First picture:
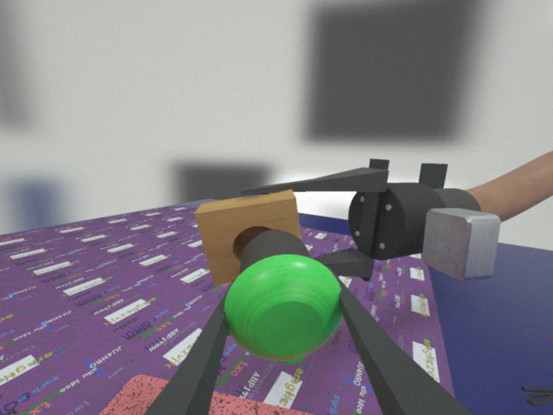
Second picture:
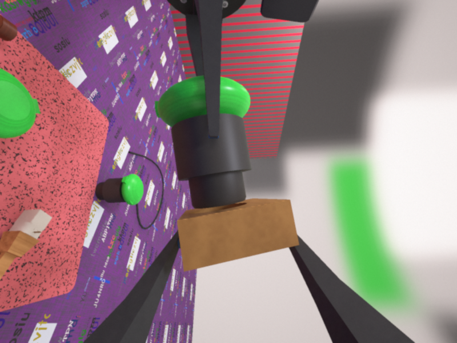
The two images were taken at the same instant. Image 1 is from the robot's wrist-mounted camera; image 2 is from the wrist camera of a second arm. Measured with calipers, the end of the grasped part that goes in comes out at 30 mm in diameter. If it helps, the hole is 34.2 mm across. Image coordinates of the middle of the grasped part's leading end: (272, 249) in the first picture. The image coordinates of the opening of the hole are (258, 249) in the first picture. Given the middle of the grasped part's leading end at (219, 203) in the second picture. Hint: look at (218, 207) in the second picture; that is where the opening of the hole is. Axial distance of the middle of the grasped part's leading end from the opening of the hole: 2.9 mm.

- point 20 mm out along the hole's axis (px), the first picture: (258, 266)
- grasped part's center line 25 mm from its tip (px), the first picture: (277, 271)
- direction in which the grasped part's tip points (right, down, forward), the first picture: [-0.11, -0.30, 0.95]
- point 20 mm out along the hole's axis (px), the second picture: (213, 174)
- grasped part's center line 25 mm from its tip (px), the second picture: (212, 158)
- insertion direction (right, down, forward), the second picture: [0.17, 0.98, -0.10]
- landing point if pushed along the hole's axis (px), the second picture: (220, 208)
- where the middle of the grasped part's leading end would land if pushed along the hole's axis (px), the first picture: (272, 247)
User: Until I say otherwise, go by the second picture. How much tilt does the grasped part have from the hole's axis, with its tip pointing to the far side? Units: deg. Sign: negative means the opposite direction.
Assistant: 2.6
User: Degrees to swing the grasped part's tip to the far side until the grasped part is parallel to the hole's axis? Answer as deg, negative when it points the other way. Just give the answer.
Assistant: -2.6
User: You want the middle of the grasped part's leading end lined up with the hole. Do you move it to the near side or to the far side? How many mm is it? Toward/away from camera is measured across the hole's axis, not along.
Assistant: 9 mm to the far side
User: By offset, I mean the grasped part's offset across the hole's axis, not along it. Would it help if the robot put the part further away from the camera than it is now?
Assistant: Yes
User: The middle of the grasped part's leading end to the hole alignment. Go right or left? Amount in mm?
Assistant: 1 mm left
